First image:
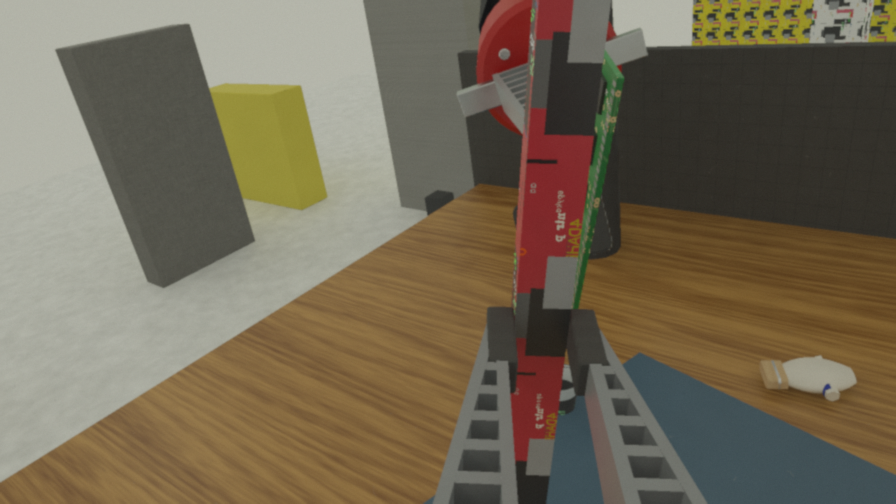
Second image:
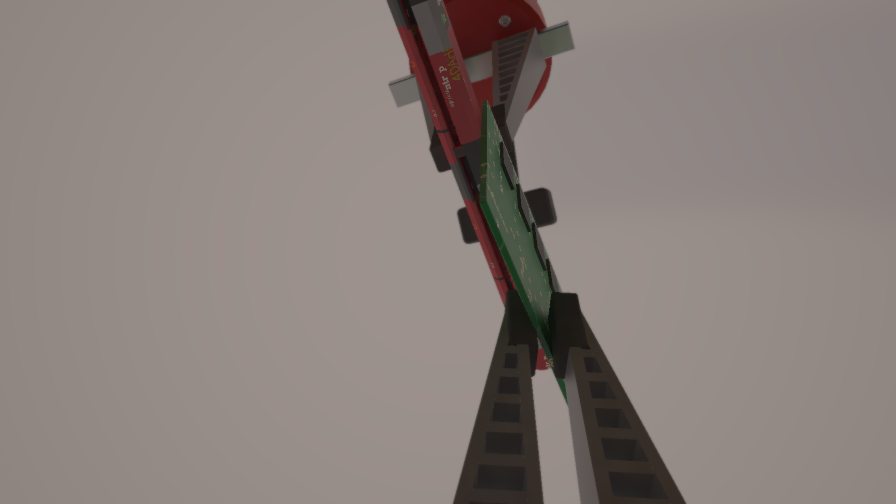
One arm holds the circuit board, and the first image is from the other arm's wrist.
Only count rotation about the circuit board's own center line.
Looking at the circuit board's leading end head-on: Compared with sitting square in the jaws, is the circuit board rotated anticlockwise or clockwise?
Clockwise
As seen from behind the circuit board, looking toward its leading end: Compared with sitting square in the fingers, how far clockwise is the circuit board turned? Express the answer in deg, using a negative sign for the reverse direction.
-23.7
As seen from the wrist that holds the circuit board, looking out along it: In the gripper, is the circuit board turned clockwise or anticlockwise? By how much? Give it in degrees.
Anticlockwise, 23.7 degrees
